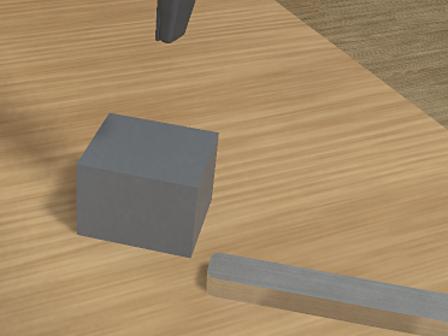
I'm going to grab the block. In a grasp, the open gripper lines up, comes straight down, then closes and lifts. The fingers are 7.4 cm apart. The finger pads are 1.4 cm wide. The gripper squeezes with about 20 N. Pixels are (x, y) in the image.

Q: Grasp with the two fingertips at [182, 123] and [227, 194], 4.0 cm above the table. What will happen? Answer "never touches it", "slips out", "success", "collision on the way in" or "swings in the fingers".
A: slips out
